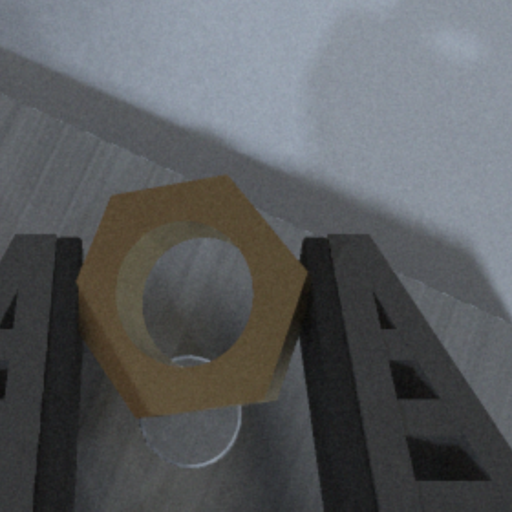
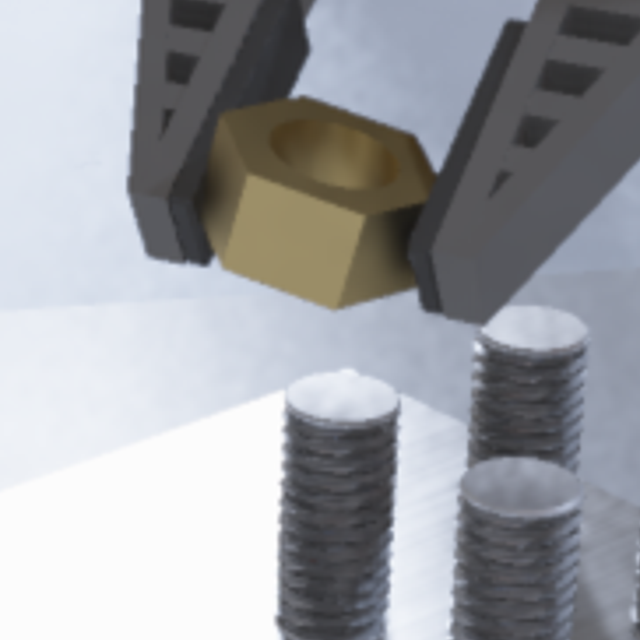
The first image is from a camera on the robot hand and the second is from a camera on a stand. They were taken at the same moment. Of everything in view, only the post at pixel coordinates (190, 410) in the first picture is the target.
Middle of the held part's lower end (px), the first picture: x=203, y=302
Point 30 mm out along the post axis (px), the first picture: x=206, y=419
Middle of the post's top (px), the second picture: x=342, y=396
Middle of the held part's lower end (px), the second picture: x=305, y=249
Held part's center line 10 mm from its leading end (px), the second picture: x=333, y=155
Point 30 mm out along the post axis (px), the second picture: x=358, y=105
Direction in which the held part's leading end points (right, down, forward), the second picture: [-0.23, 0.82, 0.52]
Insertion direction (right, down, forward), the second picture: [-0.02, 0.90, 0.44]
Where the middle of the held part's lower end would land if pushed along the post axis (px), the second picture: x=296, y=435
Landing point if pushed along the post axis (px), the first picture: x=194, y=315
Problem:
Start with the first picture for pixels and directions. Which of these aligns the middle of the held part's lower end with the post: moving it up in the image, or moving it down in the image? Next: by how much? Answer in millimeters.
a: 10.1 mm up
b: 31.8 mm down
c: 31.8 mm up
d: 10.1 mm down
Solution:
d
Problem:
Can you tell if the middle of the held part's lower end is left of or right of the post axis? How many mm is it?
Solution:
0.7 mm right
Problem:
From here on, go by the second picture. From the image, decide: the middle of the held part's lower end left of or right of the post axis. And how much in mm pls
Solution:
4.2 mm left
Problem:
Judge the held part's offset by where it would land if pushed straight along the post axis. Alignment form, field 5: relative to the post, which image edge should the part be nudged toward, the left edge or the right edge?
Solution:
Right edge
